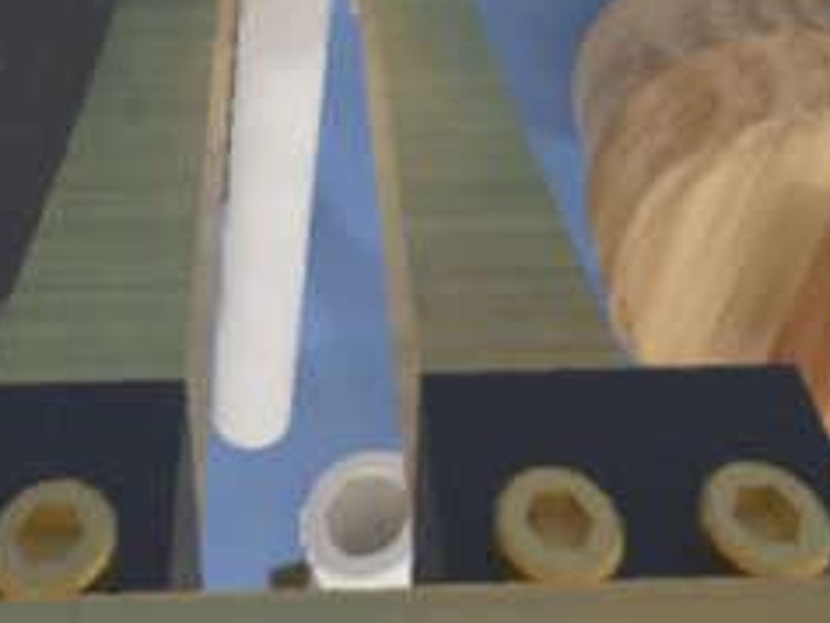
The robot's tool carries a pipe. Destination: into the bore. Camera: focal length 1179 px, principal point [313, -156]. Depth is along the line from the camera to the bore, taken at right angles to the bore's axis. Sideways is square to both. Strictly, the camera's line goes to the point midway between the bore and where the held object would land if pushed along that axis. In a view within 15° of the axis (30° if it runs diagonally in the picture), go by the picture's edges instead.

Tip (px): [251, 414]
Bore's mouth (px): [365, 511]
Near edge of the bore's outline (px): [383, 547]
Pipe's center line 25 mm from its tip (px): [265, 239]
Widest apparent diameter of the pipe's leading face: 77 px
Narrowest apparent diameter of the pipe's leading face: 63 px
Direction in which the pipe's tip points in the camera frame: [-0.08, 0.93, 0.37]
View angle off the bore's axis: 37°
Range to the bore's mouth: 16.1 cm
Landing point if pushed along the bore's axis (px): [299, 514]

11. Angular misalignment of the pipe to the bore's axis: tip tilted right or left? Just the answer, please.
Left

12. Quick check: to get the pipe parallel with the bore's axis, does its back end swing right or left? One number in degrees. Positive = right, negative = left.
-22

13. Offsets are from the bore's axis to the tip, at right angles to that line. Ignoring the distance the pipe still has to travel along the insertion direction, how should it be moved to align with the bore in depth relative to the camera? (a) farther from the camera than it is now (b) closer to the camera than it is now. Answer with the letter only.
b
